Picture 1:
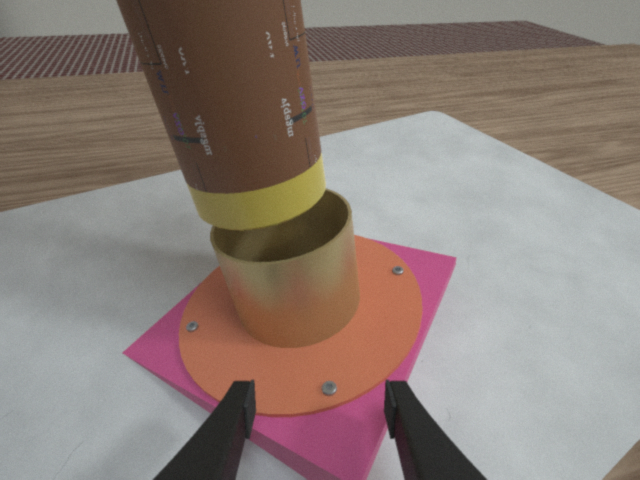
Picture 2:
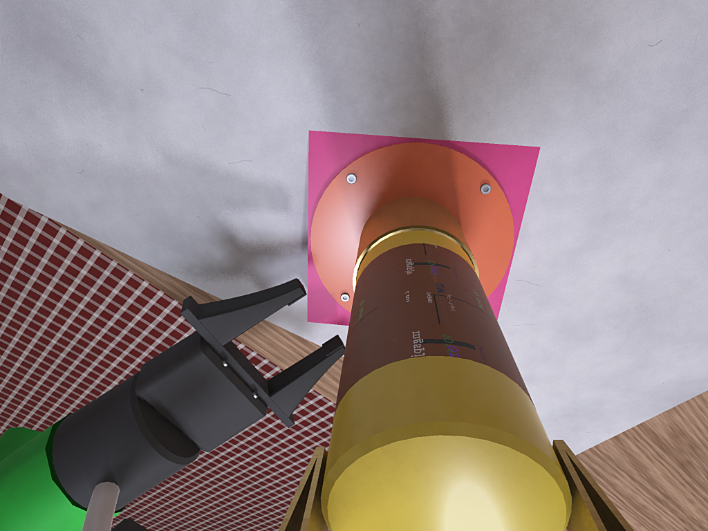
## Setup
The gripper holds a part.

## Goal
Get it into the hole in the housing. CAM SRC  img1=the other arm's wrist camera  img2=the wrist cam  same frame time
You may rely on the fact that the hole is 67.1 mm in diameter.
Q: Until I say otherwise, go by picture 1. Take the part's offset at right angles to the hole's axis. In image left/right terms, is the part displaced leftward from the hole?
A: Yes

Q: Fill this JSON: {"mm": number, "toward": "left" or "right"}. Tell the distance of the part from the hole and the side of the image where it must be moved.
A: {"mm": 5.9, "toward": "right"}

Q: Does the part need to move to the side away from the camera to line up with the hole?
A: No

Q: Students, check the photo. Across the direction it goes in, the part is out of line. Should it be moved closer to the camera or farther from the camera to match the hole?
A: Closer
